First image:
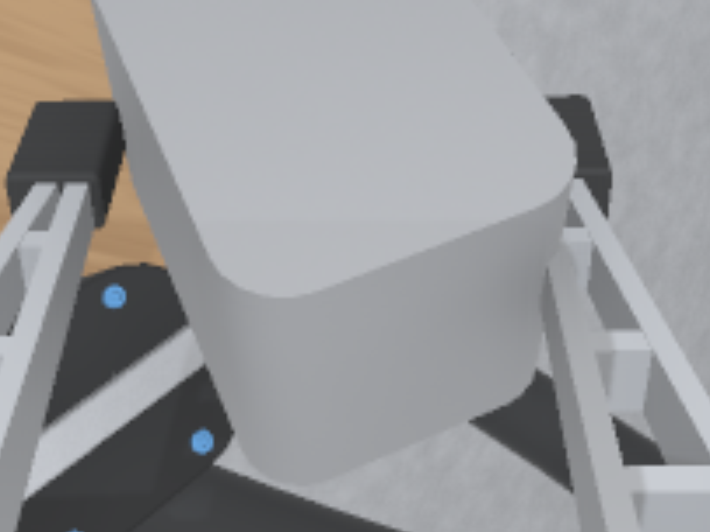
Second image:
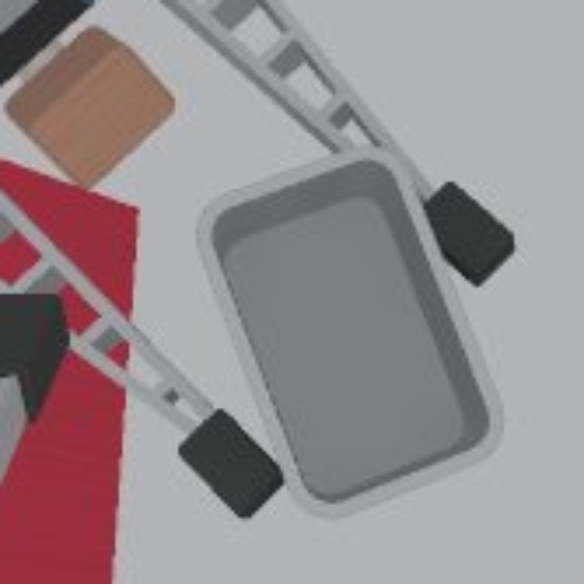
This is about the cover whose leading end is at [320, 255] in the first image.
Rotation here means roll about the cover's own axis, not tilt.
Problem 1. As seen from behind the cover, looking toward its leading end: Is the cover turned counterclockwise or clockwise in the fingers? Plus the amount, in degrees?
counterclockwise, 23.8°
